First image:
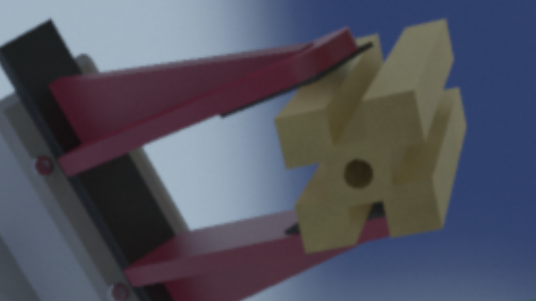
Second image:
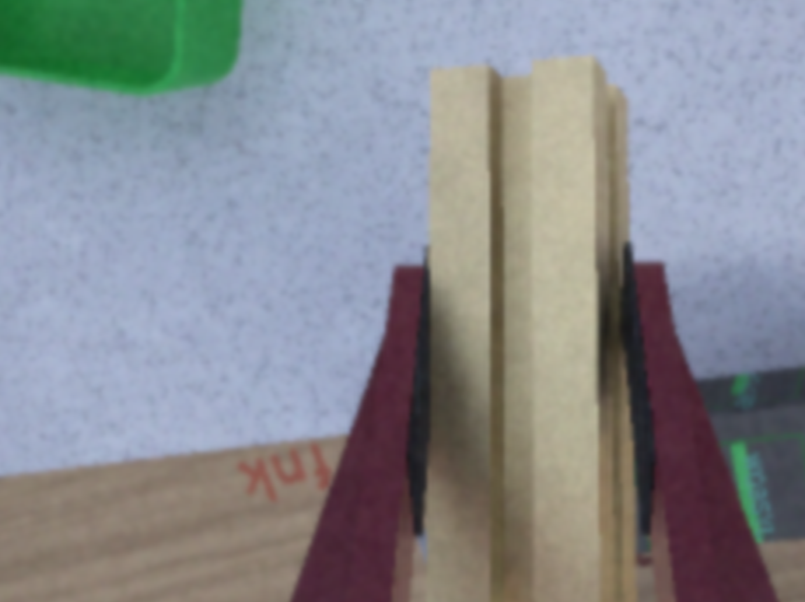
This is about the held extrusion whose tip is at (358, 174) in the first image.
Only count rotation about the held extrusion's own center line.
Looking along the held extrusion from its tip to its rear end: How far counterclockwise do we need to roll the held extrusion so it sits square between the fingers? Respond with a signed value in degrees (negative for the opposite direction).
15.7

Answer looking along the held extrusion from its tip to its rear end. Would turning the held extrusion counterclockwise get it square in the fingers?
Yes

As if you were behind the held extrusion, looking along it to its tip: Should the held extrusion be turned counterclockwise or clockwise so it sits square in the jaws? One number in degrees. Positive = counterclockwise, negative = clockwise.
-15.7

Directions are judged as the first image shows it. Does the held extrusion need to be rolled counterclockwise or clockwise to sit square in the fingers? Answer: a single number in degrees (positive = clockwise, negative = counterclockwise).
-15.7
